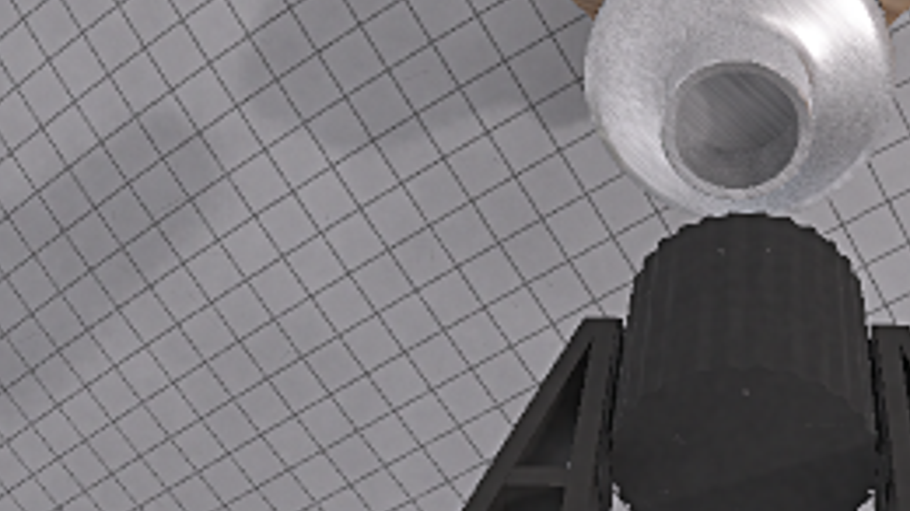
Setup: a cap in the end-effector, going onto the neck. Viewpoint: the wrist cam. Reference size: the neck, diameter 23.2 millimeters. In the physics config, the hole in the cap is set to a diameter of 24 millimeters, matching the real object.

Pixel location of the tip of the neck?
(736, 131)
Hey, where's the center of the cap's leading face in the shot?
(747, 309)
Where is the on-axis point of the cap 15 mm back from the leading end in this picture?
(745, 390)
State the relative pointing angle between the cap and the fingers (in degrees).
0.0
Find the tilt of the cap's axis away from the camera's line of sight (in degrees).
38.0
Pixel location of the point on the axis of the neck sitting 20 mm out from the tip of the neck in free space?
(732, 184)
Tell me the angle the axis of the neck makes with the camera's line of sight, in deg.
21.1
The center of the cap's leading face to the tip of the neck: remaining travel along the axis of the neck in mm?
38.9 mm
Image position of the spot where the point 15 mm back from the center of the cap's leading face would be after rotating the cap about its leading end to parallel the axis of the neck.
(745, 374)
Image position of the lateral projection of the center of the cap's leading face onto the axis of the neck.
(728, 248)
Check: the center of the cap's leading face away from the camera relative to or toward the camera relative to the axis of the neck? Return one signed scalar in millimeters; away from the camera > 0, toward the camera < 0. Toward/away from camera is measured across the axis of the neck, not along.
+8.3
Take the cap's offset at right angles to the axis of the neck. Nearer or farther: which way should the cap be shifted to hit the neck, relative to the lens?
Nearer
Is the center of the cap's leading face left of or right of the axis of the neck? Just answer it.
right
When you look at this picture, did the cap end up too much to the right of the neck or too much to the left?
right
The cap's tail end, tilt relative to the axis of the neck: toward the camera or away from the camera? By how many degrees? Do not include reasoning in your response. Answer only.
8.5 degrees away
